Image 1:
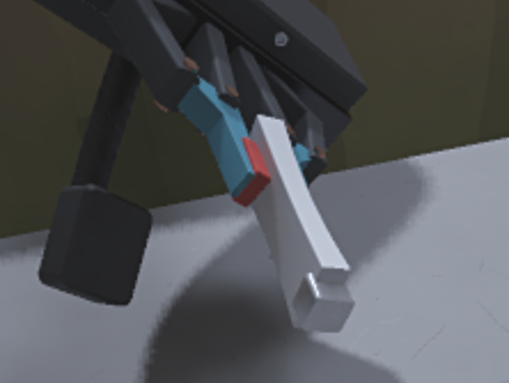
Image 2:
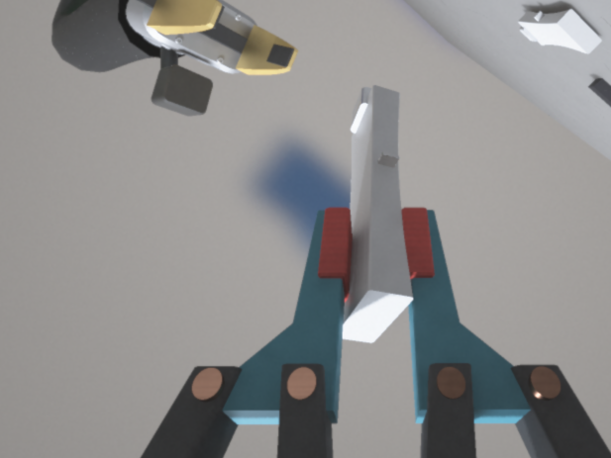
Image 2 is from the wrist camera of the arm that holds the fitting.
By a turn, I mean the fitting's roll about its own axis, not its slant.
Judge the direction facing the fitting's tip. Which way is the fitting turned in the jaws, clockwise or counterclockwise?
Counterclockwise
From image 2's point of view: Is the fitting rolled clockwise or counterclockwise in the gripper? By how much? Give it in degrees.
20 deg clockwise
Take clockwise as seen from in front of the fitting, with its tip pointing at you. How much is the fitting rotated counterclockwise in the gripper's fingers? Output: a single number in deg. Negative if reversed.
20
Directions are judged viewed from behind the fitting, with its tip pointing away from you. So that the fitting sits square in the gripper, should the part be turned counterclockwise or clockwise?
Counterclockwise
